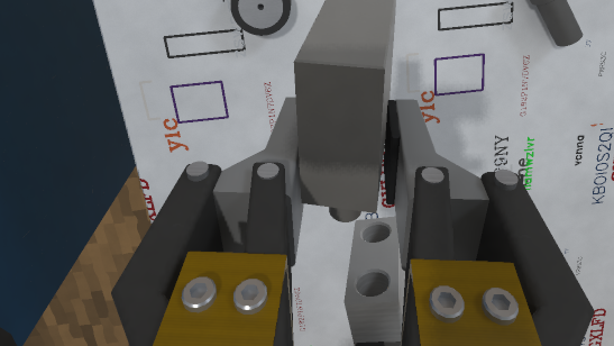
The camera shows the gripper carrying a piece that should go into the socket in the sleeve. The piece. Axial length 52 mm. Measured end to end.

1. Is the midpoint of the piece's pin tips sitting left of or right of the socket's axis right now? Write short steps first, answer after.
Tip at [351, 180], socket at [374, 255]
Gap along the axis ≈ 28.9 mm
Pushed straight in, it lands at [368, 263]
Its miss has a component of 6.8 px left
Scale that way ≈ 3.21 px/mm
Offset = 6.8 / 3.21 = 2.1 mm
Final answer: Left
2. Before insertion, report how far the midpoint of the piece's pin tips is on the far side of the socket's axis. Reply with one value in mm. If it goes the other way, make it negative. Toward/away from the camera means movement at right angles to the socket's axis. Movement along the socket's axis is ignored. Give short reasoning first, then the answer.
Tip at [351, 180], socket at [374, 255]
Gap along the axis ≈ 28.9 mm
Pushed straight in, it lands at [368, 263]
Its miss has a component of 7.0 px closer to the camera
Scale that way ≈ 2.19 px/mm
Offset = 7.0 / 2.19 = 3.2 mm
Final answer: -3.2
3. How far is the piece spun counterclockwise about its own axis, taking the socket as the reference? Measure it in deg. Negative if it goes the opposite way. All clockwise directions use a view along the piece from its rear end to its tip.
-4
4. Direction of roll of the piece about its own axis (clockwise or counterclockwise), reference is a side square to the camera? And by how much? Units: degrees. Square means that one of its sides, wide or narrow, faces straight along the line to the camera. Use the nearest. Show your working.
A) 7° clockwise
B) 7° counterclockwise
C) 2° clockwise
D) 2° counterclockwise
Across its tip, its midline runs from [336, 178] to [365, 182]
Square to the camera, that would run from [336, 180] to [365, 181]
So it's rolled about 7° clockwise
Final answer: A
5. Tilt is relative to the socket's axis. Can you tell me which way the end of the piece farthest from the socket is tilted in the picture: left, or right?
Right
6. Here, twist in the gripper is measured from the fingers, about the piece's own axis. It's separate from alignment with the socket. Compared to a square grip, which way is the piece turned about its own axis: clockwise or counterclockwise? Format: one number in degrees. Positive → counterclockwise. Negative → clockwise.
-7
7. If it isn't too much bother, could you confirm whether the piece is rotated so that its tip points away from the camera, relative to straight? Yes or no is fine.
Yes
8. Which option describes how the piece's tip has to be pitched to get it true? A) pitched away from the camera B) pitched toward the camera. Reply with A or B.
B
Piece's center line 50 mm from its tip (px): [354, 25]
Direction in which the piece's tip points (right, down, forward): [0.00, 0.87, 0.48]
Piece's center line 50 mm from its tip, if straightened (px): [315, 14]
